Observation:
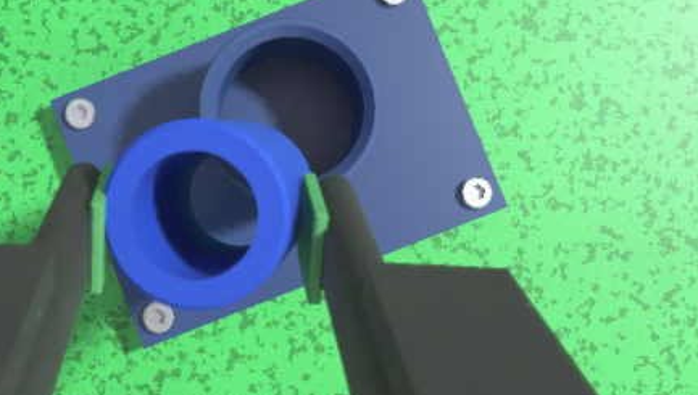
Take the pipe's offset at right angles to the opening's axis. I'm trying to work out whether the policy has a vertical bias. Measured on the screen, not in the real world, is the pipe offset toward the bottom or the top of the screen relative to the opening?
Bottom
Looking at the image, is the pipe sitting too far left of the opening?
Yes
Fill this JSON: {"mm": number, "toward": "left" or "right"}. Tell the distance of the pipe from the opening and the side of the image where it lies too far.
{"mm": 10.0, "toward": "left"}
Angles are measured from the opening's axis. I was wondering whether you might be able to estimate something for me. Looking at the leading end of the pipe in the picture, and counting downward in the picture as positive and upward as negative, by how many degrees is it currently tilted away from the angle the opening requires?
-5°
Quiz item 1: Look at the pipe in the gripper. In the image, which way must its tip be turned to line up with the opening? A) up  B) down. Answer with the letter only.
B
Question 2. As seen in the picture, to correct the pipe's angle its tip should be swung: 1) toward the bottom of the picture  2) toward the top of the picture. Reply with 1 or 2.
1
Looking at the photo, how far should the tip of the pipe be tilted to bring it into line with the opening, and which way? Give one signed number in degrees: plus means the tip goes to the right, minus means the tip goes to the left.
-8°
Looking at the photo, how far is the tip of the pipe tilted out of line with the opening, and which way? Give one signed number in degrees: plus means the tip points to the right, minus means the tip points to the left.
8°
